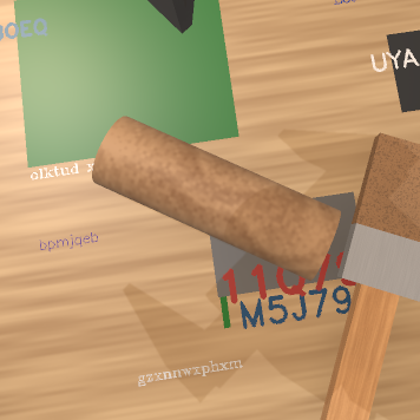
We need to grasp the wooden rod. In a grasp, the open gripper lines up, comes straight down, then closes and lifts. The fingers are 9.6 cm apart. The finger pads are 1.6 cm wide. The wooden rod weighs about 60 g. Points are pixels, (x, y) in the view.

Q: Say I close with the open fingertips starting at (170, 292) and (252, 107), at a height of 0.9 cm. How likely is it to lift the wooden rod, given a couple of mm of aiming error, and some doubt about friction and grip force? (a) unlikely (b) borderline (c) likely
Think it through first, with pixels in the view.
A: Way in: clear.
The fingers overlap it by 2.5 cm from their tips.
Width at the pads: 3.4 cm
Once gripped, the pads press on it head-on.
Weight: about 60 g
Center of mass: (216, 196), 0.3 cm horizontally from the middle of where it's gripped
The pads can hold that.
Answer: c
